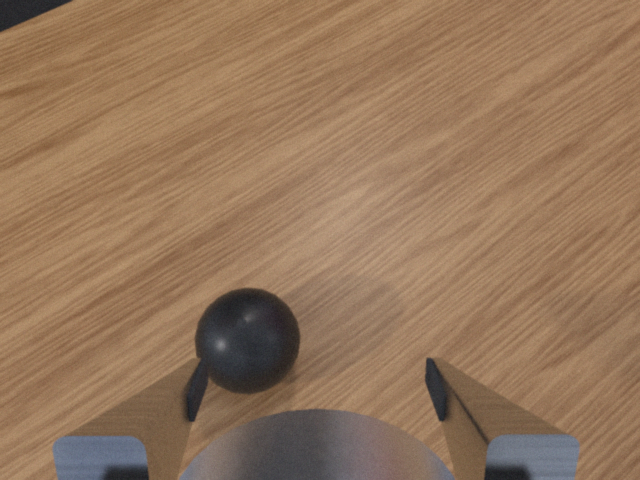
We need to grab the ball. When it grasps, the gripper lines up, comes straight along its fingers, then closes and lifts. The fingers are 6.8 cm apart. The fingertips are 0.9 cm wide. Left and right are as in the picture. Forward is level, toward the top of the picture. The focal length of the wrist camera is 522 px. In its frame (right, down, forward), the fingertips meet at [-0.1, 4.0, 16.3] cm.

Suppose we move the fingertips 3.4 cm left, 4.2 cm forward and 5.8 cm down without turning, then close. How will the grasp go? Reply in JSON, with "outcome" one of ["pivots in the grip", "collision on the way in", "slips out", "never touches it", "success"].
{"outcome": "slips out"}
